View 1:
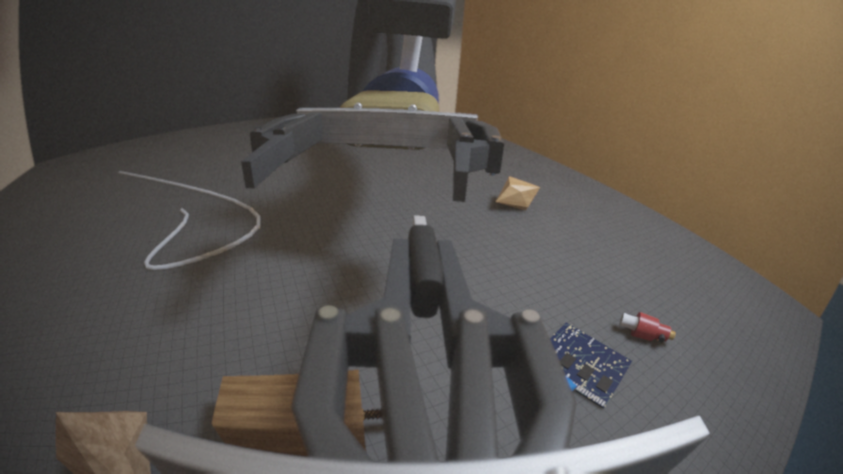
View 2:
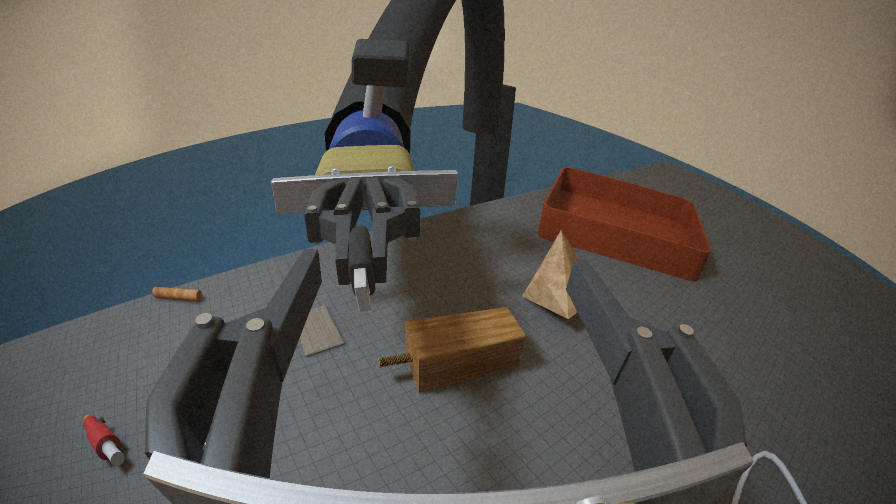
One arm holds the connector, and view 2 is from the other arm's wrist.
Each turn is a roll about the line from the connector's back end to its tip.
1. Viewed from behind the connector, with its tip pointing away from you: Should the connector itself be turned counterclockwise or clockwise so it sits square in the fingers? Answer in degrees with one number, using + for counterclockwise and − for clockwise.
4
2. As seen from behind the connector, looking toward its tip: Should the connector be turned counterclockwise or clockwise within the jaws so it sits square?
Counterclockwise
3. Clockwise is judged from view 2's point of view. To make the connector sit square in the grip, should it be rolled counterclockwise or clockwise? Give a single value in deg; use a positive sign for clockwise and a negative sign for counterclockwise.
4
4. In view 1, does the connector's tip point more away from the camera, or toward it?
Away
